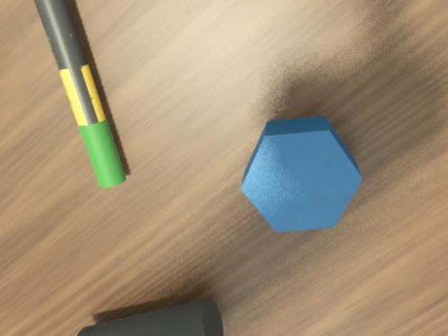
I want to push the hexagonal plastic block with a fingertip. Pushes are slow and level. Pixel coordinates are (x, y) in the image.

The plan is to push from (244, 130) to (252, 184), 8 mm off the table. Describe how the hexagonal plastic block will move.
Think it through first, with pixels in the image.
In the image, it goes mostly down.
The center of mass is at (300, 173).
The push's line passes left of the center of mass.
Pushing down, left of the center of mass, turns it counterclockwise.
Answer: It slides, and turns counterclockwise by about 25° (seen from above).
